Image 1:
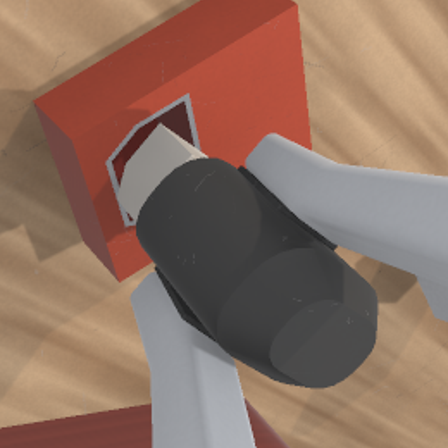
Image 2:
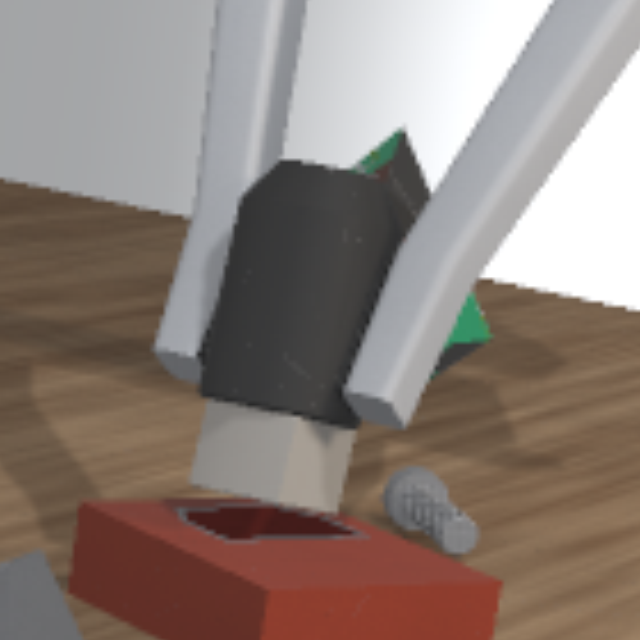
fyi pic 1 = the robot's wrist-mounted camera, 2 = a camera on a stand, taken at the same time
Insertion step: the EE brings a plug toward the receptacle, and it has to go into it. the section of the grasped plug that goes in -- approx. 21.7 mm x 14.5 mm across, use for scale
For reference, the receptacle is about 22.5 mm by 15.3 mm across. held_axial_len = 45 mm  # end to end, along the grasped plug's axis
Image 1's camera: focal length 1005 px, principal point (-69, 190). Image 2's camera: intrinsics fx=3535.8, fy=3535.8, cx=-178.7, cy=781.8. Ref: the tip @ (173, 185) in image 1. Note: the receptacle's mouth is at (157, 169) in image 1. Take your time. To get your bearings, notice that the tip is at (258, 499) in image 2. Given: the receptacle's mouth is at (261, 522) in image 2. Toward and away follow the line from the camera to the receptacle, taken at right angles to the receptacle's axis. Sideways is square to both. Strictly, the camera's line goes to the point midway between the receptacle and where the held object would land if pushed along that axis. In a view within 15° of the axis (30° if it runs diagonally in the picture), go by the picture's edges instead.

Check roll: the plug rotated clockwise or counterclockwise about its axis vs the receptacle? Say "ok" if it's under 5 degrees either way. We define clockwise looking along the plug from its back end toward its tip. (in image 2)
Counterclockwise
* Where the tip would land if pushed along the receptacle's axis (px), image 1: (162, 174)
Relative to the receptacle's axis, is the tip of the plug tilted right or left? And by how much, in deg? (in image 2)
Left, 4 degrees
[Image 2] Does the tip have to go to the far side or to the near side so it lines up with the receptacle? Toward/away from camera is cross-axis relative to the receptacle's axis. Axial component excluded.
Far side
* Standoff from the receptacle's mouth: 3.5 mm
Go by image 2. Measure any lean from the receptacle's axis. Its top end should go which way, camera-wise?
Toward the camera.
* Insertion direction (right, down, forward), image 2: [-0.11, 0.95, 0.30]
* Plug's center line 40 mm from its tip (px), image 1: (303, 324)
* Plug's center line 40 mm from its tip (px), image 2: (324, 207)
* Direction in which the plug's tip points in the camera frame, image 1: [-0.24, -0.48, 0.84]
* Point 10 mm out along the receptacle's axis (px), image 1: (192, 202)
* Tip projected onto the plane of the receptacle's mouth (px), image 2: (254, 524)
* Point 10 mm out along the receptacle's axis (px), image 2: (273, 451)
